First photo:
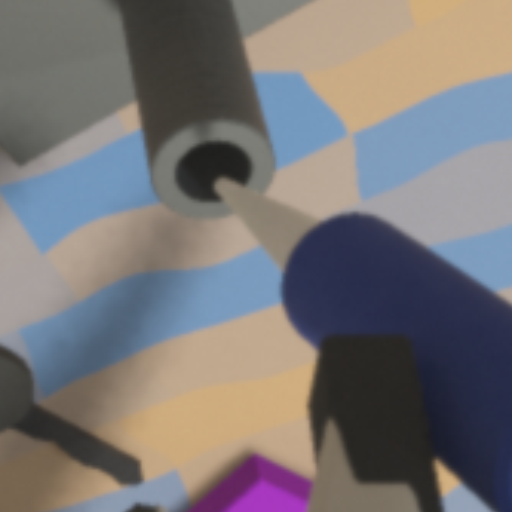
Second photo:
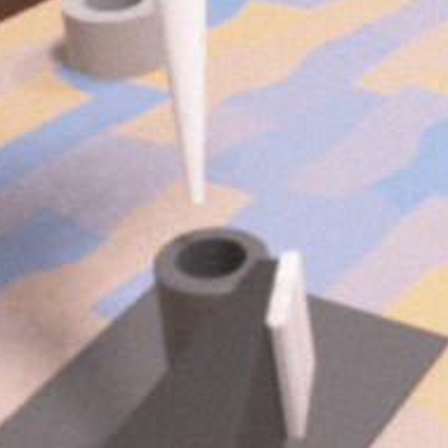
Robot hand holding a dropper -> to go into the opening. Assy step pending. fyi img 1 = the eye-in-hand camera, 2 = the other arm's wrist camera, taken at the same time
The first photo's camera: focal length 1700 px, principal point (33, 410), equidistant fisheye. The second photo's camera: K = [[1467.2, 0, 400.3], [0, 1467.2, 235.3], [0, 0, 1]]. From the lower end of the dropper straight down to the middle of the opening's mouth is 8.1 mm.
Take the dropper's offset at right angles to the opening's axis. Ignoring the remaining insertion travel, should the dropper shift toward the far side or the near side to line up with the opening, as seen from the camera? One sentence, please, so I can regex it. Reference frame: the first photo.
It should shift toward the far side.
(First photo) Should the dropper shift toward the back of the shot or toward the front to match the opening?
Toward the back
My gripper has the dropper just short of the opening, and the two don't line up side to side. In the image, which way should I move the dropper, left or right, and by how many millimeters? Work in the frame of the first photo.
Left, 0.7 mm
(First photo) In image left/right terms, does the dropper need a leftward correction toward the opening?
Yes
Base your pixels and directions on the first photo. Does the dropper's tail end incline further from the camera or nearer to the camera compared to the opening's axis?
nearer
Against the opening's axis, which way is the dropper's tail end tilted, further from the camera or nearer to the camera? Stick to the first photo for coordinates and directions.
nearer
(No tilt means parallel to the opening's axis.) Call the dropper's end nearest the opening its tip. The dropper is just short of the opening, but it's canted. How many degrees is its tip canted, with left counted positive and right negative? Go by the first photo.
+15°
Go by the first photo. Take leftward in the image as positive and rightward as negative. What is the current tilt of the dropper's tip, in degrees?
15°
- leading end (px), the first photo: (221, 185)
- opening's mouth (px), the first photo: (213, 171)
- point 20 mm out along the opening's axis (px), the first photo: (233, 263)
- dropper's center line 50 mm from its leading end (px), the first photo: (365, 294)
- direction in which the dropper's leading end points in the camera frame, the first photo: [-0.22, -0.36, 0.91]
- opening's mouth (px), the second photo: (211, 257)
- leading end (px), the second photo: (195, 202)
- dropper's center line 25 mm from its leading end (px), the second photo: (182, 39)
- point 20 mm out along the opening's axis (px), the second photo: (199, 147)
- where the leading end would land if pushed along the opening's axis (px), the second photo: (200, 245)
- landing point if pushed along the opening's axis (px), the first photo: (213, 150)
